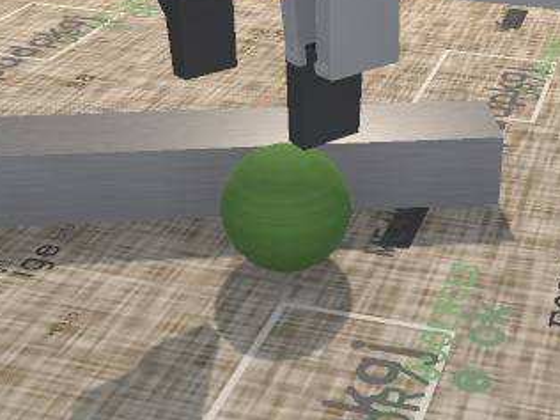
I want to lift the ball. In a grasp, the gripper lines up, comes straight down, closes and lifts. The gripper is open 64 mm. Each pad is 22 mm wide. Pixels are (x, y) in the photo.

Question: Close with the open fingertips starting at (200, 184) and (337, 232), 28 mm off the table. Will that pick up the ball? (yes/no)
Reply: yes
